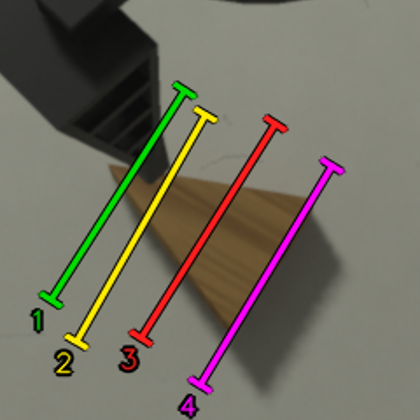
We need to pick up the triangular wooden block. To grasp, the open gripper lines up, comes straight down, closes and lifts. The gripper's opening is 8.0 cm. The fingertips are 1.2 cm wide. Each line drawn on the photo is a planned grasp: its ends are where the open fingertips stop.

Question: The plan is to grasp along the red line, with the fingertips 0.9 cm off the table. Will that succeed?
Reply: Yes
